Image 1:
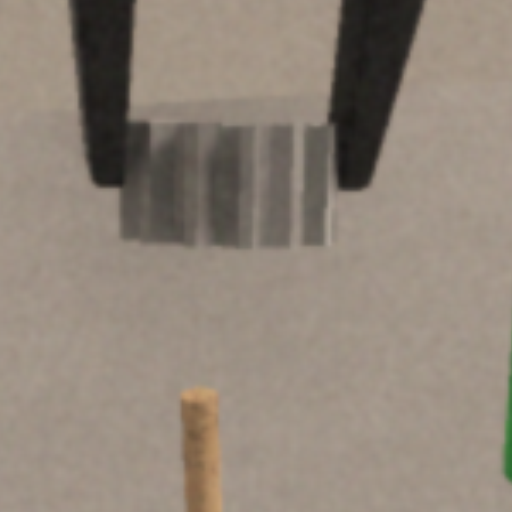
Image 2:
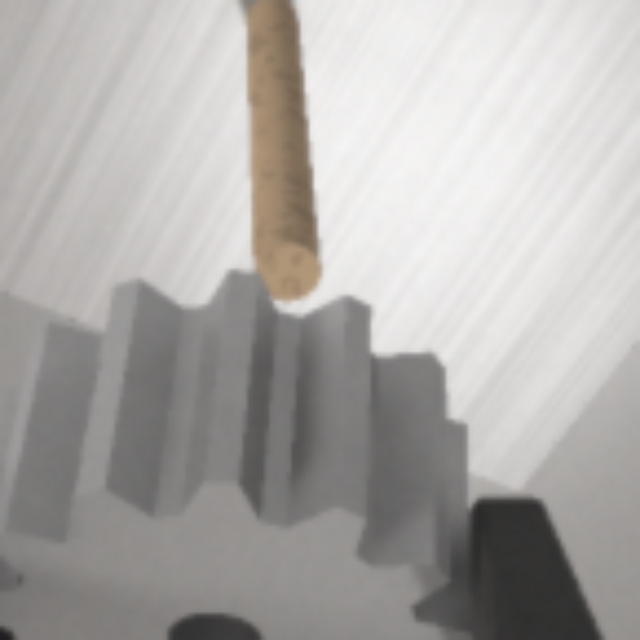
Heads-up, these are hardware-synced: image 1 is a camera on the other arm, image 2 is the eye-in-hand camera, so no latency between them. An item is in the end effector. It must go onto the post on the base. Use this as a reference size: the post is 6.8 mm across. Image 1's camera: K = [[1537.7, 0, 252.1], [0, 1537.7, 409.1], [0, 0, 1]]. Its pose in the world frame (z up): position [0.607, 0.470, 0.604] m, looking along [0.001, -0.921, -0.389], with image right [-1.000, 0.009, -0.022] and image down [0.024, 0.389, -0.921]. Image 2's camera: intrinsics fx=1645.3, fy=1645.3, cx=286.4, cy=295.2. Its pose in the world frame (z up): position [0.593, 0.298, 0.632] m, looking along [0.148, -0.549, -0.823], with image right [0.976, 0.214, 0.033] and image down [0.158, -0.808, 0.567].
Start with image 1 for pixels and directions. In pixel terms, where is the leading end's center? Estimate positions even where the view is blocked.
(227,239)
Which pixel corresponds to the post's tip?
(199,394)
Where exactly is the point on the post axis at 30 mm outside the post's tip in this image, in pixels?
(193,236)
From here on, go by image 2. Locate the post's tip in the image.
(287,273)
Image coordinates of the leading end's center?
(236,432)
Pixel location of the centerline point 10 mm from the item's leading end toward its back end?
(226,531)
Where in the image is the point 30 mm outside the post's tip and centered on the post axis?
(299,472)
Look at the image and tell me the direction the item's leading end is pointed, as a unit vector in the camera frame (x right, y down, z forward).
[0.06, -0.71, 0.70]
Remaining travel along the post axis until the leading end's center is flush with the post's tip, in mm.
30.4 mm
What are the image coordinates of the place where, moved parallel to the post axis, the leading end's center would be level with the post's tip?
(233,233)
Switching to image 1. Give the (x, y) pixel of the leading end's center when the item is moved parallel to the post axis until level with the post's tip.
(232,401)
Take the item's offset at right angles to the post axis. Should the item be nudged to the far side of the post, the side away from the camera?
Yes
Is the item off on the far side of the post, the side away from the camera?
No
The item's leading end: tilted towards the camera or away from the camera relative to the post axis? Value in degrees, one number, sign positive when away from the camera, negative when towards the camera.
-12
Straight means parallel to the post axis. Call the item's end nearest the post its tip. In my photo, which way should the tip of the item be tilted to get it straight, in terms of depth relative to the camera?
Away from the camera
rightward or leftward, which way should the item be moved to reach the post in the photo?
leftward
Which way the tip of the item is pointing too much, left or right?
It points too much to the left.
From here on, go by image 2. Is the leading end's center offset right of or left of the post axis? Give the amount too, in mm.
5.1 mm left
